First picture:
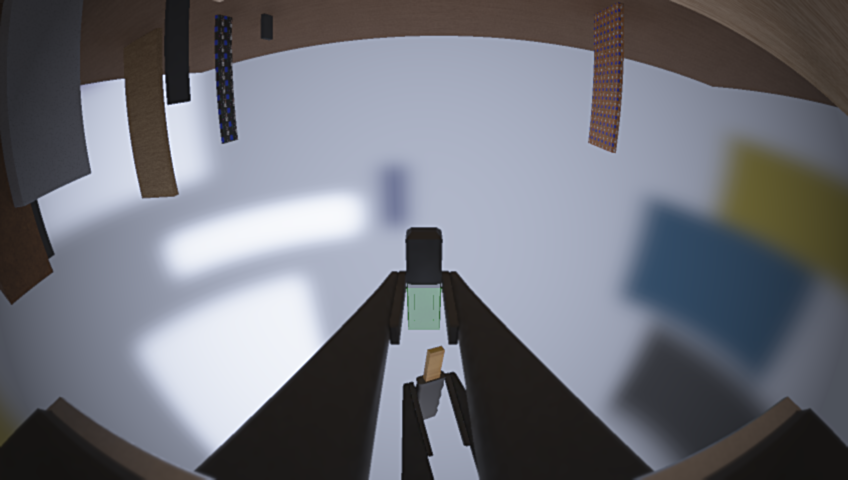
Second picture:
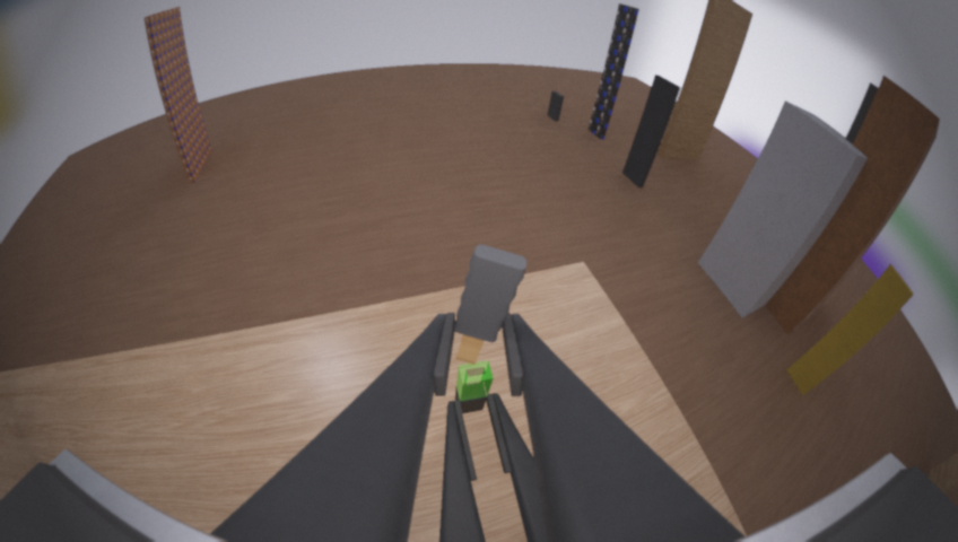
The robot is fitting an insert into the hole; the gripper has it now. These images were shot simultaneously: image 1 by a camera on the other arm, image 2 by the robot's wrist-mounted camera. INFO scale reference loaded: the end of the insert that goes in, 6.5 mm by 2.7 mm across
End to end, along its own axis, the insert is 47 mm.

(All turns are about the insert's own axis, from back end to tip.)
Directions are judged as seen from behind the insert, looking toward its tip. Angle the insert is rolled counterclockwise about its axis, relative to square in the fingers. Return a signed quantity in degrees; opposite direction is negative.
-12
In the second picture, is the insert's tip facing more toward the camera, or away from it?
Away
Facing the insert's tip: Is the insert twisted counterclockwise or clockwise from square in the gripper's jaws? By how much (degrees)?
12 deg counterclockwise
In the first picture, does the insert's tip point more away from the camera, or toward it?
Toward
